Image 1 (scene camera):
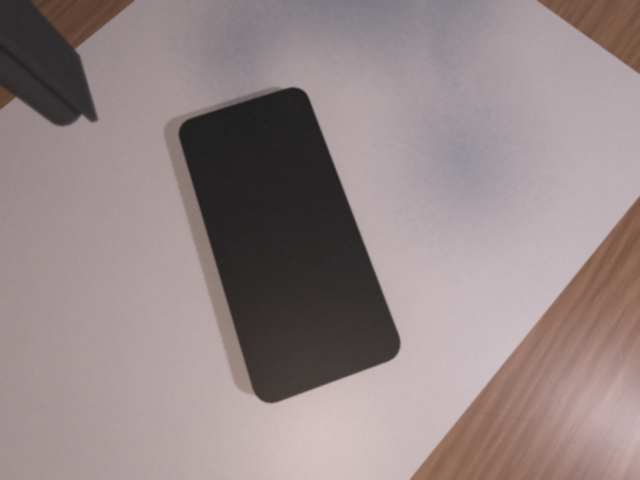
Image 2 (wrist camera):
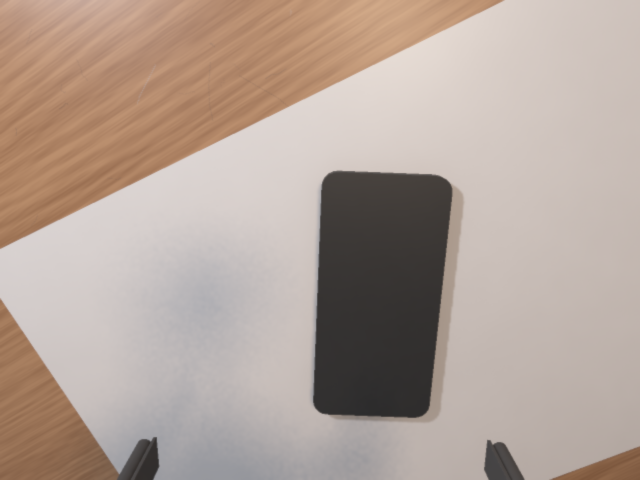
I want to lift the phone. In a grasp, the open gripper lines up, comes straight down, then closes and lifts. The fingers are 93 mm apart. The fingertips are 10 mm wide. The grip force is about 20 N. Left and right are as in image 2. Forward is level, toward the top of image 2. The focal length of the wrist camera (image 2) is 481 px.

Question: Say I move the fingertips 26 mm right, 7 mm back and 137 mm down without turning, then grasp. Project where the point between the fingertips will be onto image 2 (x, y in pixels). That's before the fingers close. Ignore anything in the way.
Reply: [369, 299]

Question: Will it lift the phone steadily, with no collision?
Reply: Yes

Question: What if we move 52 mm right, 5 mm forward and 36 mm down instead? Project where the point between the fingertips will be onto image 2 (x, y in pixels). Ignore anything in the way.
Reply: [468, 371]

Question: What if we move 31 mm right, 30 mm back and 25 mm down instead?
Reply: [409, 478]
